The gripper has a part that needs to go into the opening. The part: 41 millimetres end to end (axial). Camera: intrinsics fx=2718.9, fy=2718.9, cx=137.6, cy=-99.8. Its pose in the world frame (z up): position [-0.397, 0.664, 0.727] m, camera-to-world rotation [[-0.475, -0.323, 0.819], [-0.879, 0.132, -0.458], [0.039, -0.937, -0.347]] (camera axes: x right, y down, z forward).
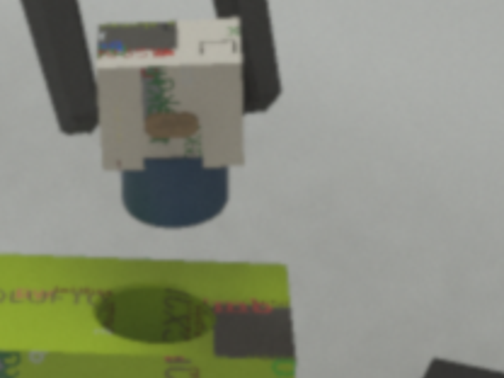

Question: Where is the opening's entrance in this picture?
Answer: (155, 312)
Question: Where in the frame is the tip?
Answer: (175, 201)
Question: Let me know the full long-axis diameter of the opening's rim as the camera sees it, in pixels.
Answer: 119 px
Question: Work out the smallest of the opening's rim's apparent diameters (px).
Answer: 58 px
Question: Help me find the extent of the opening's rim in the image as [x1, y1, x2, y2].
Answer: [96, 283, 215, 342]
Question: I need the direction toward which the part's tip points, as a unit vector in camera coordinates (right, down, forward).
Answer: [0.05, 0.90, 0.42]
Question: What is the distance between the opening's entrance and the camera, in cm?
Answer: 64.3 cm
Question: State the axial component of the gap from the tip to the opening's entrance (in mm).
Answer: 28.2 mm
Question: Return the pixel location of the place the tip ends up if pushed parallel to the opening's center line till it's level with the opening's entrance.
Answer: (170, 309)
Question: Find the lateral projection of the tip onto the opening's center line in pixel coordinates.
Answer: (160, 203)
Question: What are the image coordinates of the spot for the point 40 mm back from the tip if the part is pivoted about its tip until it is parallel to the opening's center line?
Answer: (183, 42)
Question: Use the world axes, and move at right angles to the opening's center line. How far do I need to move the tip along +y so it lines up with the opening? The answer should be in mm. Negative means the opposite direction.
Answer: +3.8
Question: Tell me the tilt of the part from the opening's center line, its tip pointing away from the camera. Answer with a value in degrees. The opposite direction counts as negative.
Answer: +5
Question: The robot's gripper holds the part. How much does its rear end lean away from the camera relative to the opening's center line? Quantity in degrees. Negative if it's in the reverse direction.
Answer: -5
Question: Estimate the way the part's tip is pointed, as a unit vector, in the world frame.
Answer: [0.03, -0.11, -0.99]
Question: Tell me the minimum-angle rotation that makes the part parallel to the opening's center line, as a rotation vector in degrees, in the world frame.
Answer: [7, 2, 0]
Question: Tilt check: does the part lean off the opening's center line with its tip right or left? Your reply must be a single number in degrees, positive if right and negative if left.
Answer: +5
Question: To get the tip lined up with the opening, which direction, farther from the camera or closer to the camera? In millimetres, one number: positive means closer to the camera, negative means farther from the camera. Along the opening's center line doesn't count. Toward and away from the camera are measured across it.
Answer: +1.7
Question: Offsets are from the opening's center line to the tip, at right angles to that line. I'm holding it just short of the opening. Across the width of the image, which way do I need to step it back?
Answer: To the left.
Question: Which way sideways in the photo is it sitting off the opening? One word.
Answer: right
